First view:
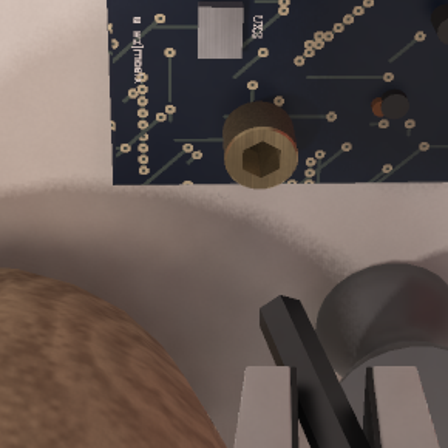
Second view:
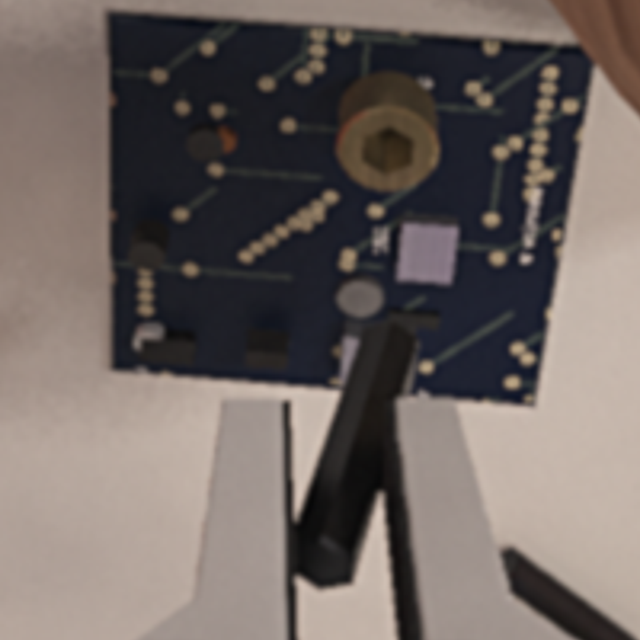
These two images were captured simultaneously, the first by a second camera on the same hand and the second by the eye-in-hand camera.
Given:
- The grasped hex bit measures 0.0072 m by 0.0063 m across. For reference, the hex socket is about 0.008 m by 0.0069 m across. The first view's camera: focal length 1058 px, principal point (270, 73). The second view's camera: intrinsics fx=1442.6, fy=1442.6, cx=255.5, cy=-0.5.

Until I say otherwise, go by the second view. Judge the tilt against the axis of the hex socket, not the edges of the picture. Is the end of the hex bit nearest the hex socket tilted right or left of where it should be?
right

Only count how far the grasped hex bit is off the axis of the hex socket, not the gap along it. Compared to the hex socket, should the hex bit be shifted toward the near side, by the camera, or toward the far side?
Toward the far side, 1.2 mm.

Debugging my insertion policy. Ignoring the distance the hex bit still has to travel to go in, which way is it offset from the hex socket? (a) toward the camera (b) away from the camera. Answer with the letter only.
a

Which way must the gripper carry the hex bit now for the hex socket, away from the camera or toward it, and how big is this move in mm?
Away from the camera, 1.2 mm.
